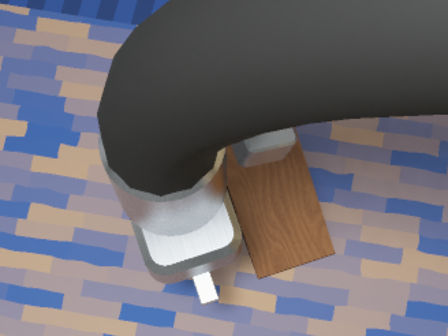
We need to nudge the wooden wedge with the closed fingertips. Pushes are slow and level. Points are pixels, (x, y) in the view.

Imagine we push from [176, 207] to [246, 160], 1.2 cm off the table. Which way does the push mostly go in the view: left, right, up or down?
right

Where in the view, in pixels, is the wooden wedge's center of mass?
[269, 187]

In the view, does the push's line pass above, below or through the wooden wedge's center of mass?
Above it

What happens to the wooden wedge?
It slides, and turns clockwise by about 20° (seen from above).
